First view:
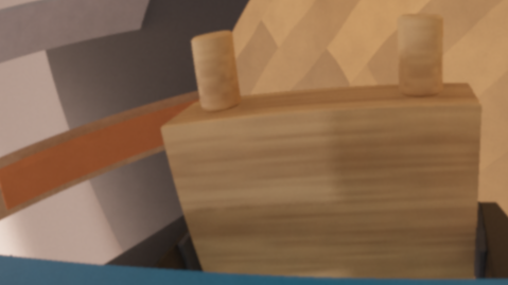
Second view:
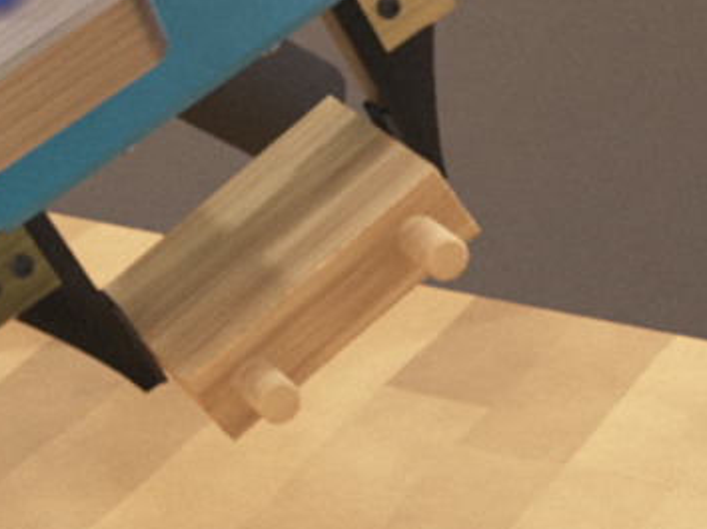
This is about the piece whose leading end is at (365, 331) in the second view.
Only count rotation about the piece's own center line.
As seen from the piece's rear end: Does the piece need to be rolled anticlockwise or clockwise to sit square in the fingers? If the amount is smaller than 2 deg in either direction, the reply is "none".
anticlockwise
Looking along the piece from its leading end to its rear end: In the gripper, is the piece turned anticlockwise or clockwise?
anticlockwise
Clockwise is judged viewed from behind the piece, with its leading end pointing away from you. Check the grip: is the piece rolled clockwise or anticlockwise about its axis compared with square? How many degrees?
clockwise, 5 deg
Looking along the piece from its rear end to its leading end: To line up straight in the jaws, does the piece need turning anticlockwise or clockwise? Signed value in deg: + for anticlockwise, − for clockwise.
5
